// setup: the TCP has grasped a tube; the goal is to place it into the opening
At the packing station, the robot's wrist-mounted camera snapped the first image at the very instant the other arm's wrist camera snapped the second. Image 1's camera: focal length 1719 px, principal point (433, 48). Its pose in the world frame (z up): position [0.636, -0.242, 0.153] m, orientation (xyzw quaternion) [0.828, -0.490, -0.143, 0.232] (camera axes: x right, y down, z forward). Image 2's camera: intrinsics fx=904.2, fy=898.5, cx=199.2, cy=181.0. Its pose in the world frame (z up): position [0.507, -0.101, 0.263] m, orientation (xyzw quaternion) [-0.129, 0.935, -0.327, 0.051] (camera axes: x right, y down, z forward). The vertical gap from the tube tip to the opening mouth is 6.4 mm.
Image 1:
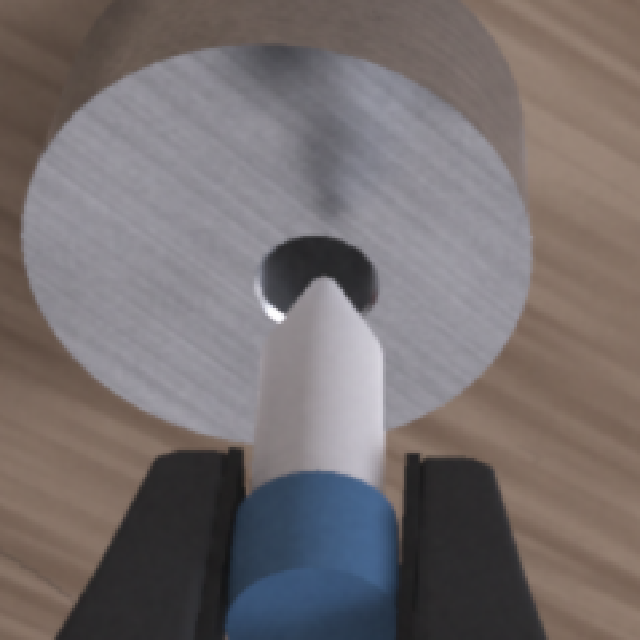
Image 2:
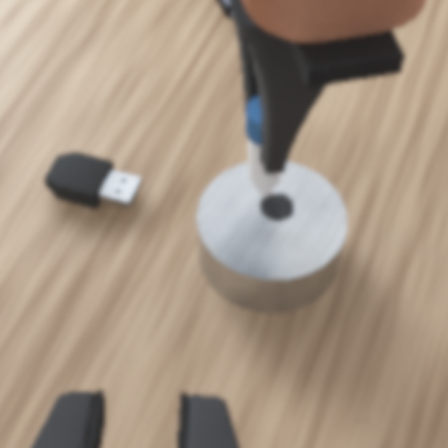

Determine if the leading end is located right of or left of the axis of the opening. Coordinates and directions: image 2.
Left
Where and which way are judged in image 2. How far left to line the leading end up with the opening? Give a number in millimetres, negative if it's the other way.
-5
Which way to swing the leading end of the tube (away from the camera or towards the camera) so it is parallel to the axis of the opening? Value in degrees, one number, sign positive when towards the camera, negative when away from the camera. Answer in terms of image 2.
-2.4
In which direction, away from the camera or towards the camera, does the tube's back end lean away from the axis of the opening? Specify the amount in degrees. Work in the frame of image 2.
2.4° away
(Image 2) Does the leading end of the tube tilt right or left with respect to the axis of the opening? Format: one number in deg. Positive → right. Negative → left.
0.8
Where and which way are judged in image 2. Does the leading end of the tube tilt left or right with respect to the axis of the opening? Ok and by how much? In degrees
0.8° right
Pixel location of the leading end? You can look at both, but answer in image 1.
(323, 288)
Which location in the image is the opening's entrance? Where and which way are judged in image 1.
(316, 284)
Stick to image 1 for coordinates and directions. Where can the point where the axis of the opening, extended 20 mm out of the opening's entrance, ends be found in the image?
(301, 429)
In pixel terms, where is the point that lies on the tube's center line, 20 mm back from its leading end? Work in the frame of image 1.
(319, 442)
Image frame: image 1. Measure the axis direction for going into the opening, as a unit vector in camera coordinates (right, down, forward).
[0.01, -0.52, 0.85]
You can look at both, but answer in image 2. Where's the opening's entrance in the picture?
(277, 206)
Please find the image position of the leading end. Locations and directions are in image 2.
(263, 194)
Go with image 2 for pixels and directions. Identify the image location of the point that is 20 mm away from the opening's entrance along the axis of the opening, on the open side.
(281, 168)
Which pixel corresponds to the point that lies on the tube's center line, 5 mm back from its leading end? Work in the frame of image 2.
(264, 184)
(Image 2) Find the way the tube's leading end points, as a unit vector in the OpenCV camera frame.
[0.02, 0.66, 0.75]
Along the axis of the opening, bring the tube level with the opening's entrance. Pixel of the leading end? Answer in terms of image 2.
(262, 206)
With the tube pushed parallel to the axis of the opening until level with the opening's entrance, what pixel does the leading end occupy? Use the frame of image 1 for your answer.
(328, 246)
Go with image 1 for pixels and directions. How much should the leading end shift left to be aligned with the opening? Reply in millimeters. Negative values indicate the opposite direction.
1
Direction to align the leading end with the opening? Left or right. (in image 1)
Left
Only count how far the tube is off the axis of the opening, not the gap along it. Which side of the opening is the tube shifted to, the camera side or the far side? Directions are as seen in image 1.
The camera side, 5 mm.
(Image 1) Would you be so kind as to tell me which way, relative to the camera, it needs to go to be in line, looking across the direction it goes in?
Away from the camera
